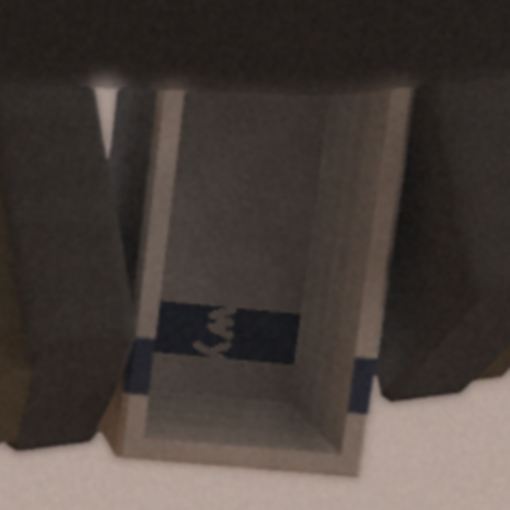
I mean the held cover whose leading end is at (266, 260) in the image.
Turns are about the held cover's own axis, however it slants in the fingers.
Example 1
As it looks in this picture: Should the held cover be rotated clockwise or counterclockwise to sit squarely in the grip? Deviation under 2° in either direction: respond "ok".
Counterclockwise
